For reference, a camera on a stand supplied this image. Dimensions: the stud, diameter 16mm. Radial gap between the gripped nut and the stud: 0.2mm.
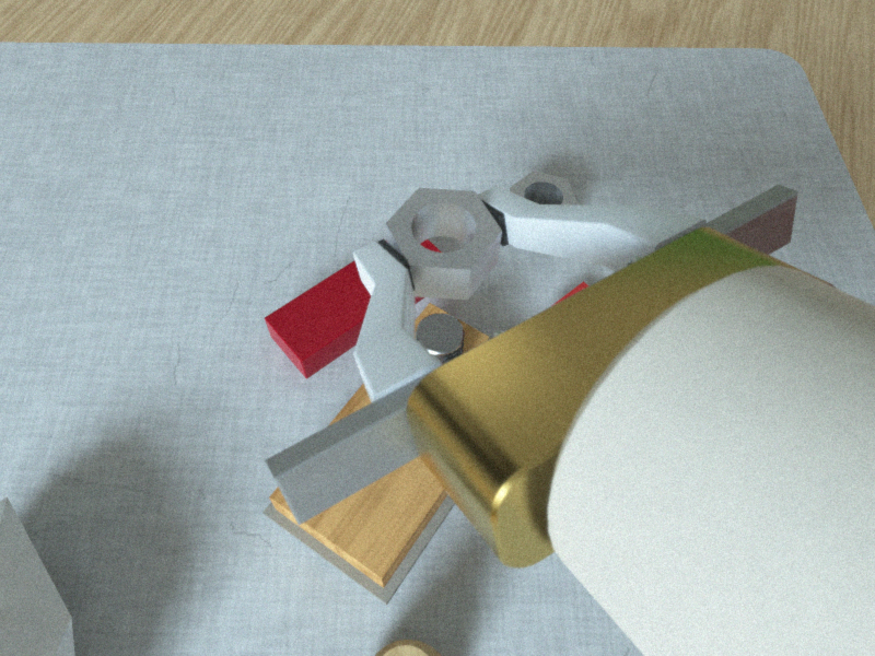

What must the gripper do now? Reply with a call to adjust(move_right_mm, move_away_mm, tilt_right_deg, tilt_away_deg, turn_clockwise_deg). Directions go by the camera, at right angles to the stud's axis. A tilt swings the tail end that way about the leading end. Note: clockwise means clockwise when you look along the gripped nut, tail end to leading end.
adjust(0.1, -0.1, 0, 0, 0)
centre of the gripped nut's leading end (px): [442, 259]
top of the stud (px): [440, 332]
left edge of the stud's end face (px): [417, 331]
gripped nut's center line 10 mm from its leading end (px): [443, 236]
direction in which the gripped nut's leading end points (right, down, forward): [-0.01, 0.52, 0.85]
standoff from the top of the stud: 37.8 mm
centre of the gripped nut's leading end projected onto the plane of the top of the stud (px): [439, 332]
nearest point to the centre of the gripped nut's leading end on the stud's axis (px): [442, 260]
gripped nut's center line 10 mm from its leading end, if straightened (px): [443, 236]
